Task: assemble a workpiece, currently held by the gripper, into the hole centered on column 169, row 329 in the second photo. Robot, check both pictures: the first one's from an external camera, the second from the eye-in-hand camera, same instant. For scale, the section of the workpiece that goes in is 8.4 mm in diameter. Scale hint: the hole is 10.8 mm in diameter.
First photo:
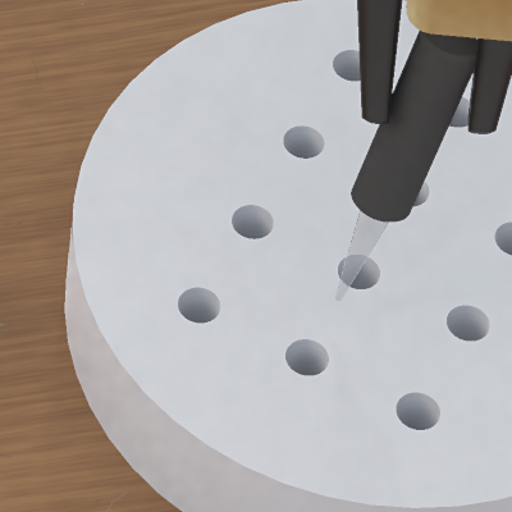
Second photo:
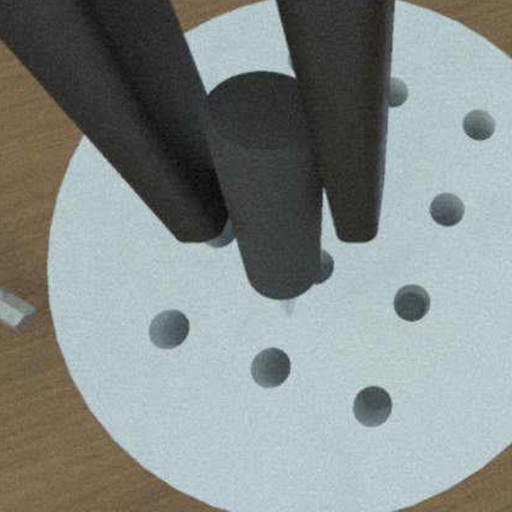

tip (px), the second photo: (289, 314)
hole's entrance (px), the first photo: (199, 305)
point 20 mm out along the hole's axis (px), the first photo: (207, 260)
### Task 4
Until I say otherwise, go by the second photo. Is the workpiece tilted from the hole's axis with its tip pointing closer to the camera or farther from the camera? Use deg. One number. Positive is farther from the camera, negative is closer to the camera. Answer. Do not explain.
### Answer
9
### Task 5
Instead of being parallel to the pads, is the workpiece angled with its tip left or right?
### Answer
left
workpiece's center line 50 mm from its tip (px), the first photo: (405, 144)
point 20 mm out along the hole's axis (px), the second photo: (128, 329)
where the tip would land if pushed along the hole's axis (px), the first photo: (334, 313)
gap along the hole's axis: 7 mm
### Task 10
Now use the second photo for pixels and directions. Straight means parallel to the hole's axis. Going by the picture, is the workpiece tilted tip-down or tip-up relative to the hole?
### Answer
tip-down
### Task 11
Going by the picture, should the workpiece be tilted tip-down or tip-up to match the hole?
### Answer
tip-up
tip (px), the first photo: (338, 298)
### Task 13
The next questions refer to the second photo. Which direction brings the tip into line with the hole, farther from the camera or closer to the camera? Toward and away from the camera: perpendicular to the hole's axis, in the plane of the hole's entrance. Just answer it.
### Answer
farther
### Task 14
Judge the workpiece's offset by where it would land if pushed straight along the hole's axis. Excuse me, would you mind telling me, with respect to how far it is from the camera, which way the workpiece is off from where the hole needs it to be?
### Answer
Too near the camera
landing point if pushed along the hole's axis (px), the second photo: (294, 314)
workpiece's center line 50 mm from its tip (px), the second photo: (279, 227)
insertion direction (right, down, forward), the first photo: [0.01, 0.58, 0.81]
